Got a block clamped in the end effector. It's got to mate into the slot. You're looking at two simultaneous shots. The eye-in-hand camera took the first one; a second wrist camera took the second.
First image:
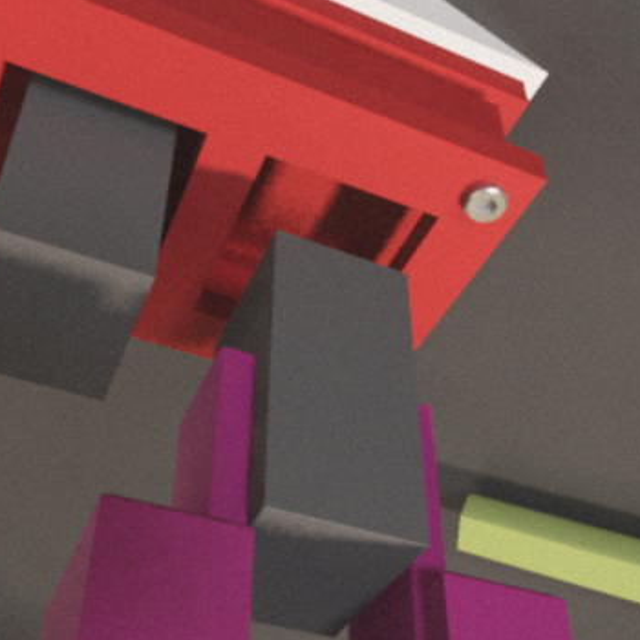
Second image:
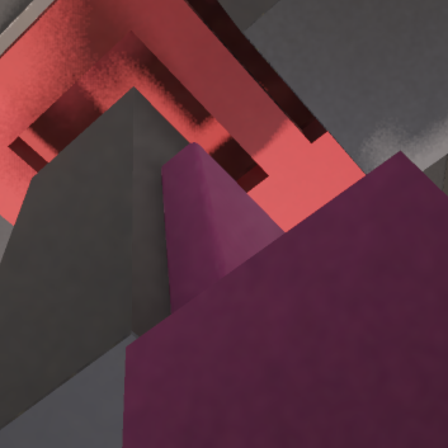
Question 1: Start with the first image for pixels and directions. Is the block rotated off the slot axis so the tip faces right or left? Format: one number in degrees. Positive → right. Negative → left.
0

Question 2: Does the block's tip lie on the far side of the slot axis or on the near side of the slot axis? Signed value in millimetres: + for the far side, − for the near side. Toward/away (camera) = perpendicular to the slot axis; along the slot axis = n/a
-0.5

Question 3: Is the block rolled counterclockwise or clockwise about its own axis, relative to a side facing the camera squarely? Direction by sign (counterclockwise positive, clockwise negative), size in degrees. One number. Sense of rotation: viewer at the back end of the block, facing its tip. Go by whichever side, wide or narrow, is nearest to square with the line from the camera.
-23

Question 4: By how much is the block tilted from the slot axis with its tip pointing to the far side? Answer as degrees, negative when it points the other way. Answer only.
0

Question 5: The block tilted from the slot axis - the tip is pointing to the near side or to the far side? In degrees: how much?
0°
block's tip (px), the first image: (306, 312)
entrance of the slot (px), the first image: (309, 266)
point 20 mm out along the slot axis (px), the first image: (308, 377)
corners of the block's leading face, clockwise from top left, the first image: (276, 228), (407, 273), (331, 382), (214, 347)
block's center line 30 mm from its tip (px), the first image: (304, 504)
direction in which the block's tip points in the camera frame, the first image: [0.01, -0.79, 0.61]
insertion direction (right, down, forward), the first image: [0.01, -0.80, 0.60]
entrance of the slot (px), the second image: (140, 161)
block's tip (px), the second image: (144, 192)
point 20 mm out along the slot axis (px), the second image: (140, 242)
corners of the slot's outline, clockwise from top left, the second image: (7, 146), (131, 30), (269, 175), (147, 269)
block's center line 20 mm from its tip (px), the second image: (147, 298)
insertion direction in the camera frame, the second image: [0.00, -0.41, 0.91]
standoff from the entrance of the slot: 9.2 mm
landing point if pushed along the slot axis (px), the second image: (143, 160)
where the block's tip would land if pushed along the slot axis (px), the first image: (307, 263)
